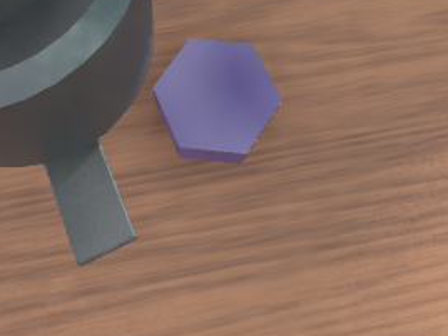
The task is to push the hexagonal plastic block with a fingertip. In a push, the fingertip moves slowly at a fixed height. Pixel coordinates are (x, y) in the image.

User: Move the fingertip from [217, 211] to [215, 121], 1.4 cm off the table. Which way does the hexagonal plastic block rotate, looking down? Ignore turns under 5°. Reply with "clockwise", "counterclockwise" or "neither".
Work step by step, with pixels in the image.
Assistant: In the image, it goes mostly up.
The center of mass is at [215, 100].
The push's line passes through the center of mass.
Pushing up, through the center of mass, slides it with almost no turn.
Answer: neither
